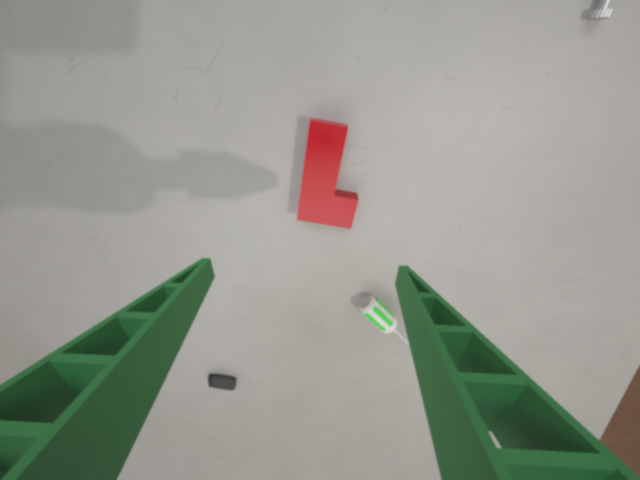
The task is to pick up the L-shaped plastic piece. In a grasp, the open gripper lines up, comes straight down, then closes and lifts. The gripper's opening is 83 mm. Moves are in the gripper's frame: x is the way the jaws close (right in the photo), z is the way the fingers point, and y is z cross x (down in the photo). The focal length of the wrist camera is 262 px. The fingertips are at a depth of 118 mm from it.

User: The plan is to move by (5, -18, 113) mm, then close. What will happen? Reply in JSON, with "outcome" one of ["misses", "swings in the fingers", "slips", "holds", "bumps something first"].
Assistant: {"outcome": "holds"}
